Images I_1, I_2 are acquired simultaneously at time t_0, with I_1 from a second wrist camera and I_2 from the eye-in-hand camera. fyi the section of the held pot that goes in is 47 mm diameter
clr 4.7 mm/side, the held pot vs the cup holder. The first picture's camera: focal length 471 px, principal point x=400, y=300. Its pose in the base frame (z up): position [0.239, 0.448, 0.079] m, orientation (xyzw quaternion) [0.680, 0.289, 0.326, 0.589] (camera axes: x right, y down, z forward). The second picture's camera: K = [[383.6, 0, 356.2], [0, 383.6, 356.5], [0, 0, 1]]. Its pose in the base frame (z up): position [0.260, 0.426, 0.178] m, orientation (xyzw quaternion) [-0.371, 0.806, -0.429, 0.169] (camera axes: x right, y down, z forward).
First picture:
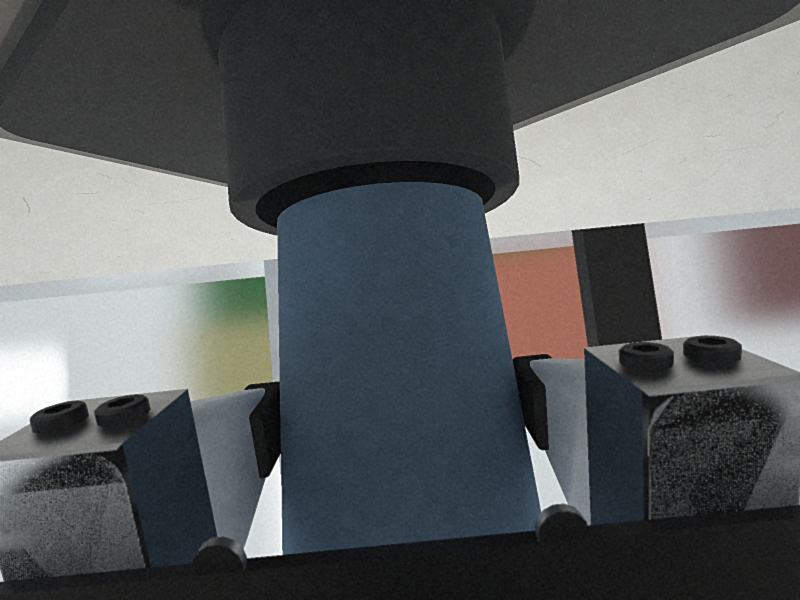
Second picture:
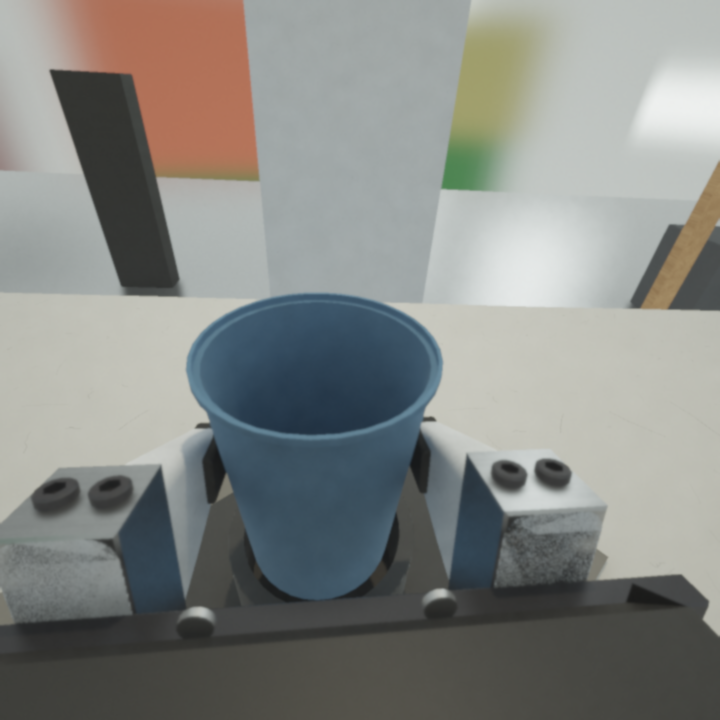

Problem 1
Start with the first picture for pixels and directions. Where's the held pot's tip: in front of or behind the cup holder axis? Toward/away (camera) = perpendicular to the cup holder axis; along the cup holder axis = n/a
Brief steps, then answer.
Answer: The first picture: tip at x=381, y=218, cup holder at x=377, y=207
The second picture: tip at x=320, y=527, cup holder at x=322, y=523
Let g be the gap along the axis, d the offset away from the first picture's camera, and s the offset to the right in the first picture
s ≈ 0.7 mm
In the first picture it looks 2.5 mm out along the axis: 0.96 g + 0.29 d = 2.5
In the second picture it looks -1.2 mm out along the axis: 0.52 g + 0.85 d + 0.03 s = -1.2
Solving: g = 3.7 mm, d = -3.7 mm
So: in front
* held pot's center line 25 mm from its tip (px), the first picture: x=392, y=325
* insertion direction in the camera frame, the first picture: [-0.10, -0.99, 0.09]
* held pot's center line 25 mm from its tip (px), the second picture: x=320, y=483
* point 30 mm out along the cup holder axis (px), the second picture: x=322, y=471
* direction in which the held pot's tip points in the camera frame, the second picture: [-0.05, 0.82, 0.57]
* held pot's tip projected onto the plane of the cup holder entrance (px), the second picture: x=320, y=533
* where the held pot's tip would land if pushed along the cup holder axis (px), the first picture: x=379, y=202
